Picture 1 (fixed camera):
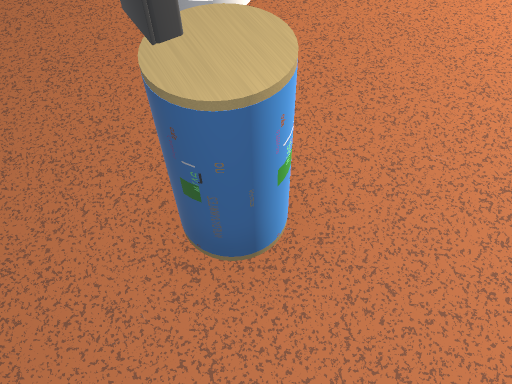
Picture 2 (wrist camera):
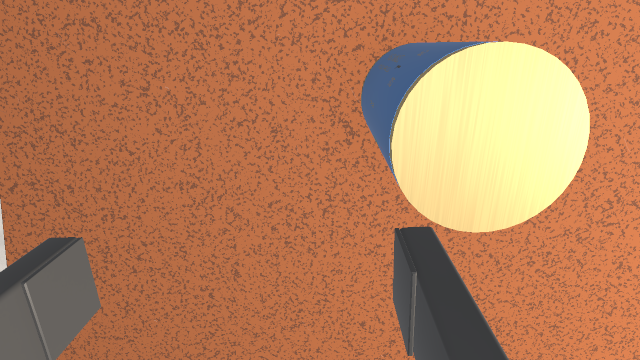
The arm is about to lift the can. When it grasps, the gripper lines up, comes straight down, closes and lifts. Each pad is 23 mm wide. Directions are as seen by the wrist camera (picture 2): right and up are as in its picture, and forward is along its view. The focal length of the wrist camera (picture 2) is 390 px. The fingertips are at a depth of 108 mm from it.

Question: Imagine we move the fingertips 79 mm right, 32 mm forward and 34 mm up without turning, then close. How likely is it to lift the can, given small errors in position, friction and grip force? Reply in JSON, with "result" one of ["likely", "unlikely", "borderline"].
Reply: {"result": "likely"}
